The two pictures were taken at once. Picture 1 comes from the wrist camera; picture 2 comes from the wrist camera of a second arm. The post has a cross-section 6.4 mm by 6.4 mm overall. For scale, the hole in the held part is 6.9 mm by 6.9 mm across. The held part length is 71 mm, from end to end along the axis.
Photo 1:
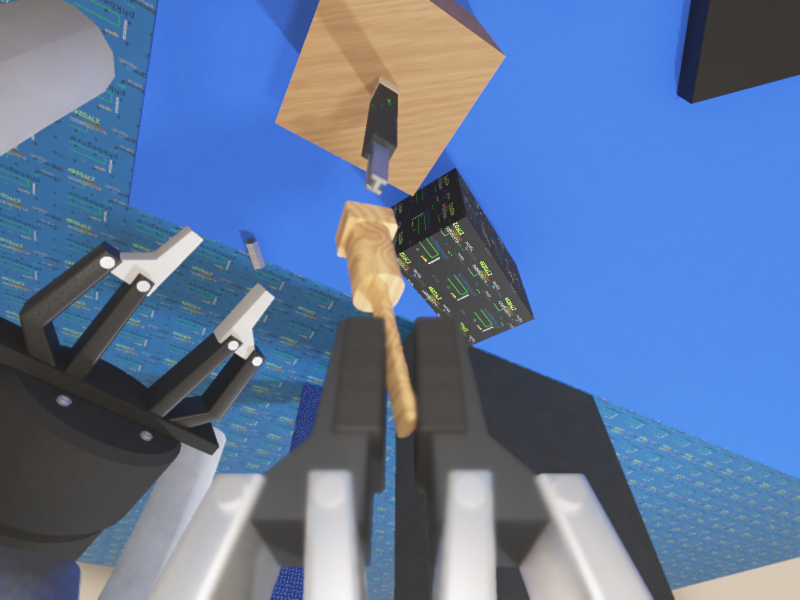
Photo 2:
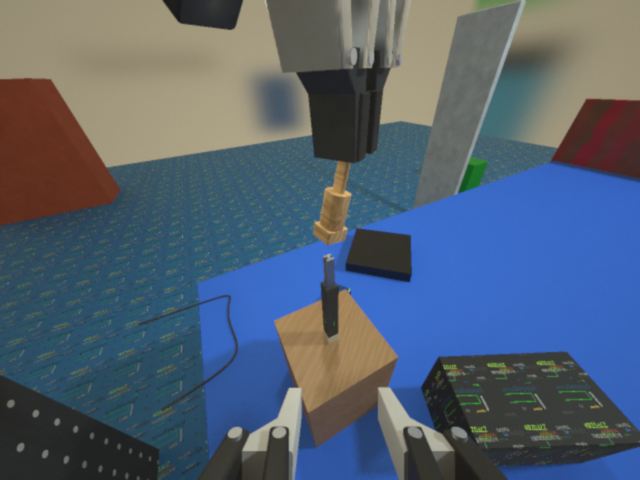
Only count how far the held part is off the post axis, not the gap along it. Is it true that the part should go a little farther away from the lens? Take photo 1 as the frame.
No
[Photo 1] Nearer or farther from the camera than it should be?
farther
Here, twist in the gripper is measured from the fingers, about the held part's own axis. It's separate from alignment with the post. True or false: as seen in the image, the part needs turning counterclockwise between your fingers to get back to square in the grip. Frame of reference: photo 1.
True
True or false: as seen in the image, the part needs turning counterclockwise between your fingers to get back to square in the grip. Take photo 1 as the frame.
True
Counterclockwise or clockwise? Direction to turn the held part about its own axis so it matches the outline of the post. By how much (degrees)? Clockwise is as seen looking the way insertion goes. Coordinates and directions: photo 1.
clockwise, 11 degrees
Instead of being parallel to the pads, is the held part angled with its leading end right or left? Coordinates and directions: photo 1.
left
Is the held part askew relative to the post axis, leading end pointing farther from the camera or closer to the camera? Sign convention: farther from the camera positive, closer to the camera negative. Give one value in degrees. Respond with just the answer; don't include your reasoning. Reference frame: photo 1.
-5
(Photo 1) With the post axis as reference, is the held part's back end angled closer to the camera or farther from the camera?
farther
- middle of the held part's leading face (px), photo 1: (363, 223)
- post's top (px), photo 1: (375, 186)
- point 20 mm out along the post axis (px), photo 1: (373, 215)
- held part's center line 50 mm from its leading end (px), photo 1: (390, 348)
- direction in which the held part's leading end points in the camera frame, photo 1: [-0.19, -0.74, 0.64]
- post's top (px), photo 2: (328, 256)
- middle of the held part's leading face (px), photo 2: (328, 237)
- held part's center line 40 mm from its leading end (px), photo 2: (341, 177)
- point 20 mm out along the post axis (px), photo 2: (328, 234)
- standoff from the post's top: 21 mm
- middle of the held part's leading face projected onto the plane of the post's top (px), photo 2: (329, 260)
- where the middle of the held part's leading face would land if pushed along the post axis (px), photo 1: (367, 193)
